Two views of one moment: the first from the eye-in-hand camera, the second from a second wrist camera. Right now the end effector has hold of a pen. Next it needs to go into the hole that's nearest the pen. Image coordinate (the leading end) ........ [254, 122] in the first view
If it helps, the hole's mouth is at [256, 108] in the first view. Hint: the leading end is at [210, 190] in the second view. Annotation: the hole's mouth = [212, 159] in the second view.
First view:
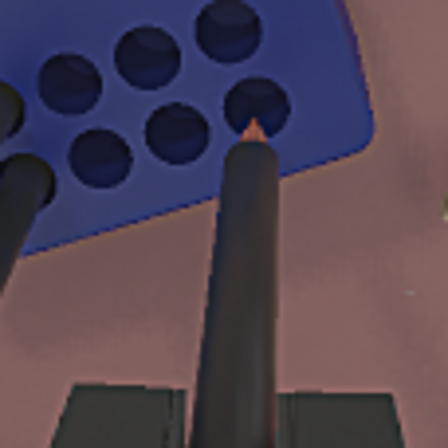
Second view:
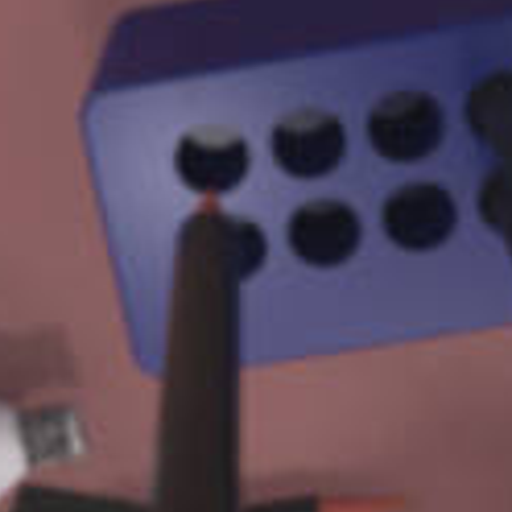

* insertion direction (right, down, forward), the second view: [0.03, -0.32, 0.95]
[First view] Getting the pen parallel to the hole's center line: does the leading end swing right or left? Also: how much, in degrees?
0°
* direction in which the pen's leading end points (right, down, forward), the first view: [0.04, -0.31, 0.95]
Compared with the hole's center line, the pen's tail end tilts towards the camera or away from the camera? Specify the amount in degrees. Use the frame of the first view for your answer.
0°
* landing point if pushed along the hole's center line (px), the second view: [212, 167]
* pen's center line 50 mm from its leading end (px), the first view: [245, 252]
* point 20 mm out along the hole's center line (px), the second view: [209, 205]
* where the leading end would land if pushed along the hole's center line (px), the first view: [255, 102]
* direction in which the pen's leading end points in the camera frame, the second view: [0.03, -0.32, 0.95]
